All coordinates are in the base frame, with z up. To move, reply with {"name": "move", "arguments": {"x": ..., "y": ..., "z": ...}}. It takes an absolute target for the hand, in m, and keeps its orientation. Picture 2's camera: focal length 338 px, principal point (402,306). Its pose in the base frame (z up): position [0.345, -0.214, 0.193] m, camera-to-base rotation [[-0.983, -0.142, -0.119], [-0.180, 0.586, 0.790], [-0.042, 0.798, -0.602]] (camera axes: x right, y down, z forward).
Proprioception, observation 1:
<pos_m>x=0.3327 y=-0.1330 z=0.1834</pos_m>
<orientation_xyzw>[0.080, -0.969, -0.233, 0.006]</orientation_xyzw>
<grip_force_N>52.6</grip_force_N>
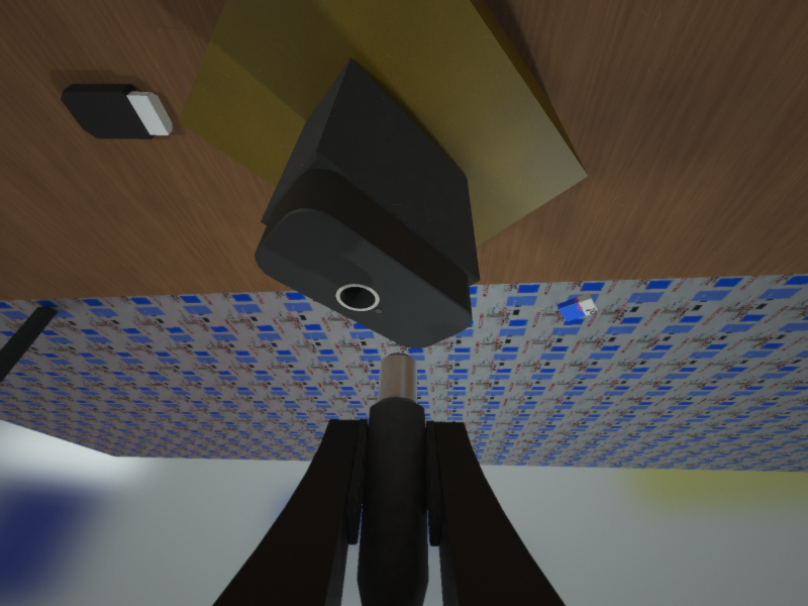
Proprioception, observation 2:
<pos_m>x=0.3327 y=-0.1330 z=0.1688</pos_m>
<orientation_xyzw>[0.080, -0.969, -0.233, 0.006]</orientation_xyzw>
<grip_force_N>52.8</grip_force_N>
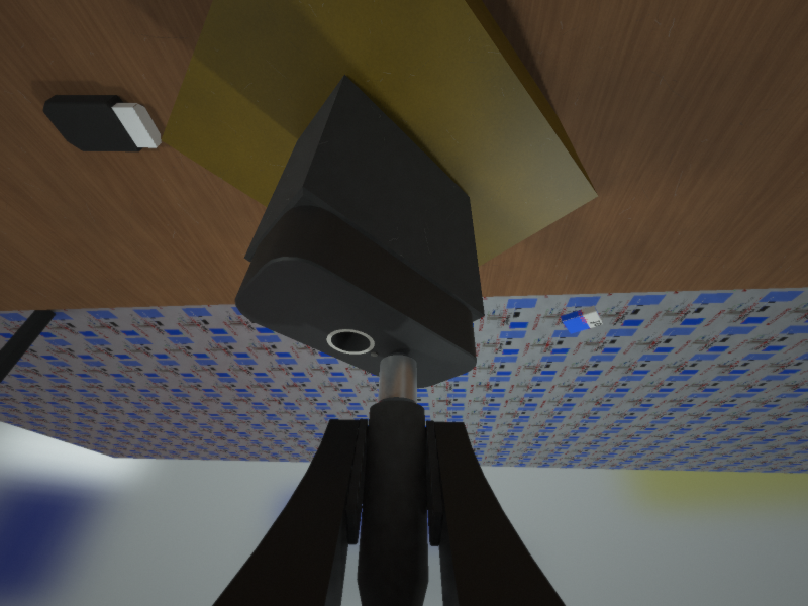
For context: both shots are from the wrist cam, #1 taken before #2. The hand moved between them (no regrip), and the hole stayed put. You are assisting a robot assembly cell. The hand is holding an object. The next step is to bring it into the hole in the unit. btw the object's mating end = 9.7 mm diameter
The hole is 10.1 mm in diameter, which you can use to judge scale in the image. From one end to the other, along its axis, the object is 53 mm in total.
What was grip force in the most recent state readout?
52.8 N
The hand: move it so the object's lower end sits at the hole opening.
{"name": "move", "arguments": {"x": 0.3458, "y": -0.1359, "z": 0.1673}}
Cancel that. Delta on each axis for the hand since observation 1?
x=0.0000 y=0.0000 z=-0.0146
